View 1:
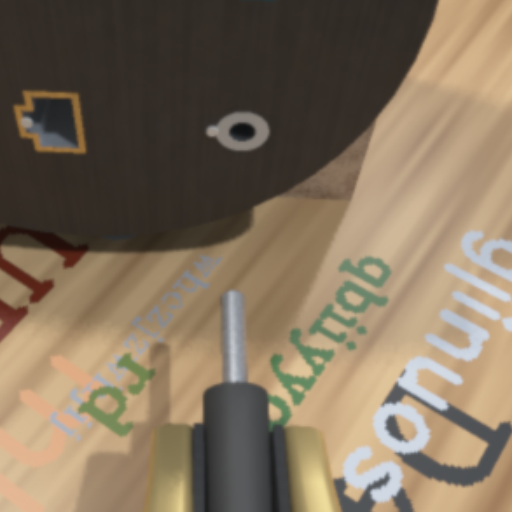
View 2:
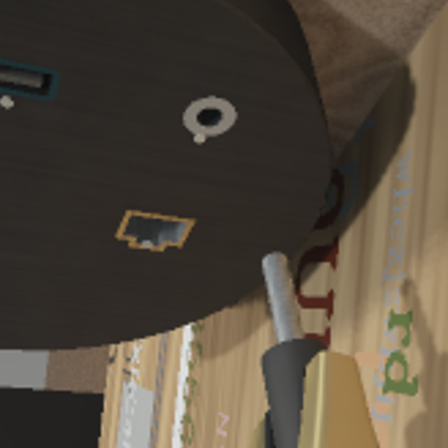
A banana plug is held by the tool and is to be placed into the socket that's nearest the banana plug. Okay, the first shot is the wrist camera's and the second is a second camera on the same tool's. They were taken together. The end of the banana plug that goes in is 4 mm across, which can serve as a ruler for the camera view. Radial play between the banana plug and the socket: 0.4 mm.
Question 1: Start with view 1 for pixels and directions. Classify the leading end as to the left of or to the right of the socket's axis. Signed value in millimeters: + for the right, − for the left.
-0.9
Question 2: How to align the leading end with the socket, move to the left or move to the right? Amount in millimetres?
0.9 mm right
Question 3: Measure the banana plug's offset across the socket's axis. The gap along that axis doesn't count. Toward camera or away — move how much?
8.0 mm toward the camera.
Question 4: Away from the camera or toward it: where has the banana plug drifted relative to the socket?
Away from it
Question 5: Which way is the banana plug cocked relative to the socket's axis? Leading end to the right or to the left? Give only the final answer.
left
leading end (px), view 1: (232, 294)
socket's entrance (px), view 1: (242, 131)
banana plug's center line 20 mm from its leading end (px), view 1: (235, 407)
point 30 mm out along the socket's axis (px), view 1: (238, 275)
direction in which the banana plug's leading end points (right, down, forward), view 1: [0.03, -0.85, 0.52]
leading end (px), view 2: (274, 257)
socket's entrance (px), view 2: (209, 117)
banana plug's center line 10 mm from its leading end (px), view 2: (285, 310)
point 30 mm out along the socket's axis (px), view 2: (228, 258)
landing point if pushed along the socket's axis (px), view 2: (251, 126)
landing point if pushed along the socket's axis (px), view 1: (236, 163)
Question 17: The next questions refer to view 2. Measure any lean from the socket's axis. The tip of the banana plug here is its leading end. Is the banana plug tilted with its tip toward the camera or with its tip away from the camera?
It's tilted 2.3° with its tip away from the camera.
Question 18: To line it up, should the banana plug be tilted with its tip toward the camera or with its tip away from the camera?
Tilt it 2.3° with its tip toward the camera.
